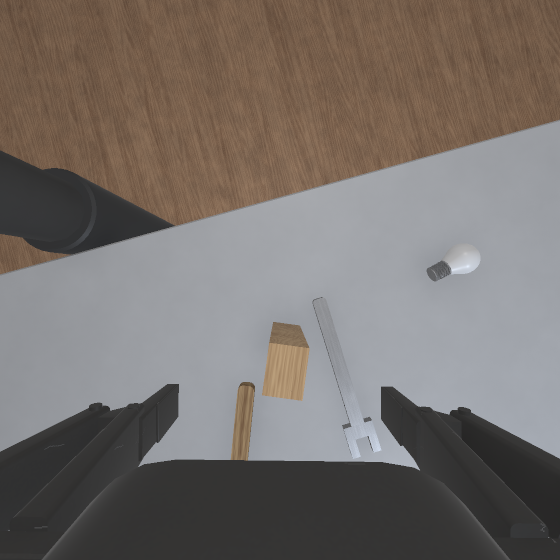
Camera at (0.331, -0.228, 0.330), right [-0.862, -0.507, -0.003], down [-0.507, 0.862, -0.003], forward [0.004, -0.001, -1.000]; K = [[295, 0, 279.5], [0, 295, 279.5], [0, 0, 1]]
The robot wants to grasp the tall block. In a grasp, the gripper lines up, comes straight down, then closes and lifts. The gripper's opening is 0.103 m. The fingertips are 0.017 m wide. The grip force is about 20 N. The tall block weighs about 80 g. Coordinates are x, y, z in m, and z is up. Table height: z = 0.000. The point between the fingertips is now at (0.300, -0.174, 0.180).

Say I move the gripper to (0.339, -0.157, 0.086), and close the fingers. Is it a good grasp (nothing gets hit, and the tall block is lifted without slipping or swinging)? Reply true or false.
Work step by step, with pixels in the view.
Open fingertips: (167, 349) and (291, 350)
Their height above the table: 0.086 m
Way in: a finger hits the tall block at (293, 347).
Answer: false
